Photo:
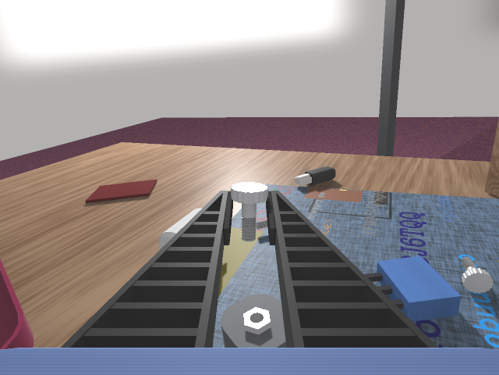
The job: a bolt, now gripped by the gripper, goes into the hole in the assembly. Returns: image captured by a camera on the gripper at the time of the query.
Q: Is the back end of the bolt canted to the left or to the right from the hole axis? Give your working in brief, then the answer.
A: Bottom at [248, 238]
20 mm back along its center line: [249, 191]
If it were straight, that would be at [243, 193]
The difference has a component of 6.0 px to the right
At about 2.6 px/mm, that's 6.0 / 2.6 = 2.3 mm
Its back end leans asin(2.3 / 20) = 7° that way, so its bottom points to the left
Answer: Right
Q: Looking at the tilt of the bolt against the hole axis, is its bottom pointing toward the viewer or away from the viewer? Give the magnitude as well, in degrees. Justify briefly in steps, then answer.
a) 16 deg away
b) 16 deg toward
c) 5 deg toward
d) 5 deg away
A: Bottom at [248, 238]
20 mm back along its center line: [249, 191]
If it were straight, that would be at [243, 193]
The difference has a component of 1.7 px away from the viewer
At about 0.99 px/mm, that's 1.7 / 0.99 = 1.7 mm
Its back end leans asin(1.7 / 20) = 5° that way, so its bottom points toward the viewer
Answer: c
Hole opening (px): [256, 317]
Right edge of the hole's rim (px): [263, 316]
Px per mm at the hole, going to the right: 2.2
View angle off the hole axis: 46 deg
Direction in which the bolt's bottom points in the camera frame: [-0.02, 0.96, 0.28]
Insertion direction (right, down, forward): [0.09, 0.93, 0.37]
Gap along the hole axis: 41.1 mm
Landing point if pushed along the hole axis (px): [256, 317]
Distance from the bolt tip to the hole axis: 0.1 mm
